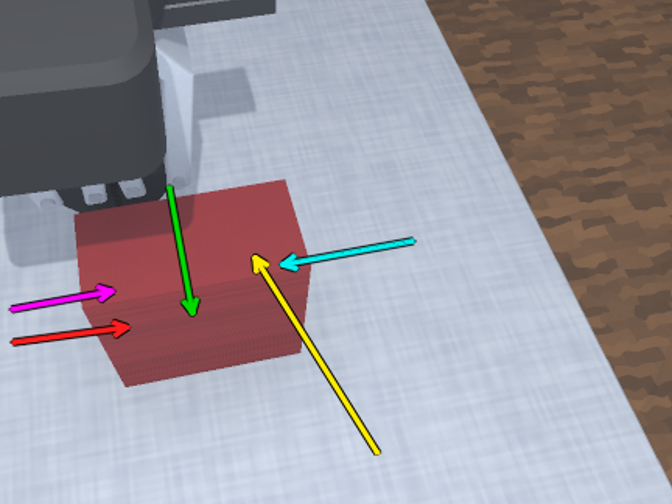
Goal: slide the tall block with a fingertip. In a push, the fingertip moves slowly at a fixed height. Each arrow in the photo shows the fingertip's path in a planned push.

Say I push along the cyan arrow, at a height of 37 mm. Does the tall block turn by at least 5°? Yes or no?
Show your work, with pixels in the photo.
The push goes from [412, 241] to [282, 264].
In the photo, it goes mostly left.
The center of mass is at [199, 291]. Projected to the push's height, it's at [197, 280].
The push's line passes through the center of mass.
Pushing left, through the center of mass, slides it with almost no turn.
Answer: No
